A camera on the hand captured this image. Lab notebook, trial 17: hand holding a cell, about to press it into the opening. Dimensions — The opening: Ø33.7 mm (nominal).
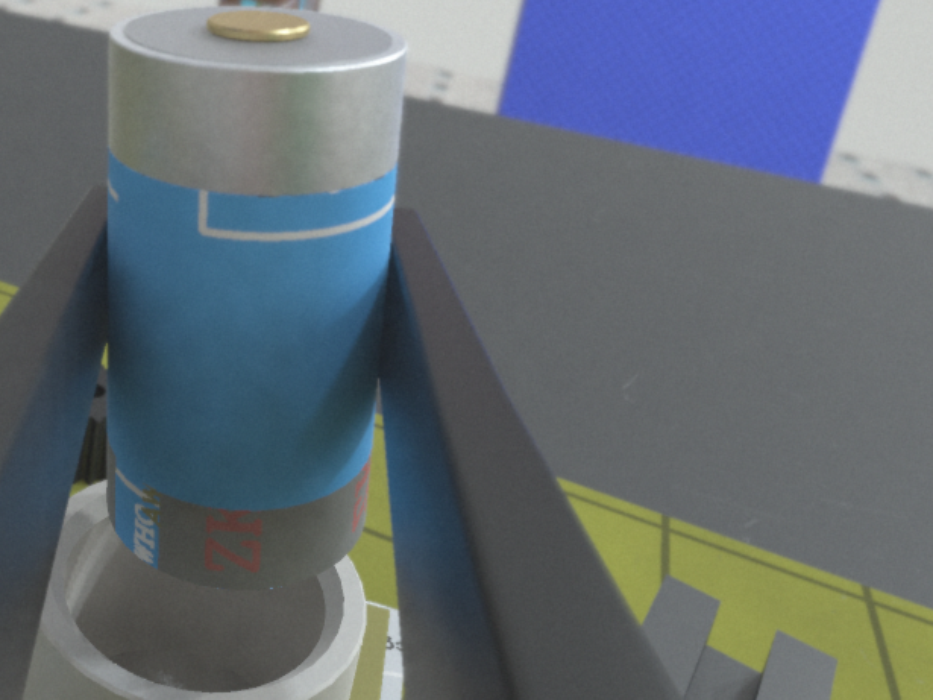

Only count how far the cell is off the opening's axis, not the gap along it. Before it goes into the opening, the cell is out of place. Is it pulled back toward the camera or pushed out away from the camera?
Pushed out
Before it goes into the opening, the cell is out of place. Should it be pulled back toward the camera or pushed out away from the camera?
Pulled back
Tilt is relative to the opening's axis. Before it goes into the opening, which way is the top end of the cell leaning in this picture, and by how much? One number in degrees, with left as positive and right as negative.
6°
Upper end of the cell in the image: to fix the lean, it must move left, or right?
right
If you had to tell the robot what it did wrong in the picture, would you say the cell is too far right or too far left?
I'd say it's too far right.
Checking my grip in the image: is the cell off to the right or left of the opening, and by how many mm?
Right, 3.2 mm
